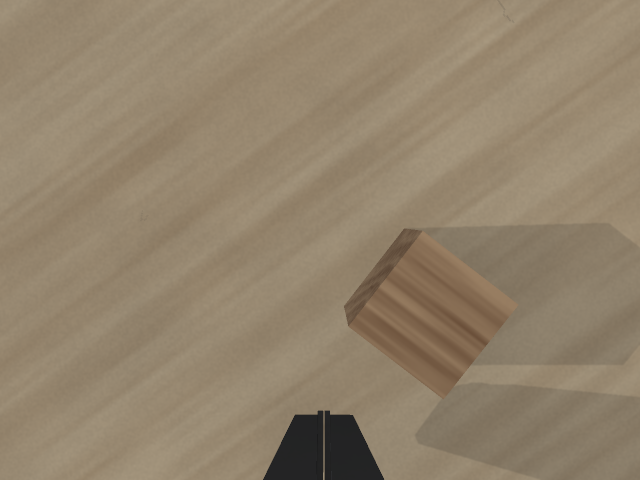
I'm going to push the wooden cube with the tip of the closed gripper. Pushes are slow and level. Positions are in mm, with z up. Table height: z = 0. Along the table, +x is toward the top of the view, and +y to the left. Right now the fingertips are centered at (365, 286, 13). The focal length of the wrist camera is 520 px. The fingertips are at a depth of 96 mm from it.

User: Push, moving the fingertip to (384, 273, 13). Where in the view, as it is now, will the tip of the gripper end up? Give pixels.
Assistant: (399, 338)

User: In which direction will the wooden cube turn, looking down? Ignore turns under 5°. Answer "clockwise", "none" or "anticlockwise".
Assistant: none

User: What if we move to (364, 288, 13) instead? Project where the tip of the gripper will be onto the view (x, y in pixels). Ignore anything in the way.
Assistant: (314, 446)
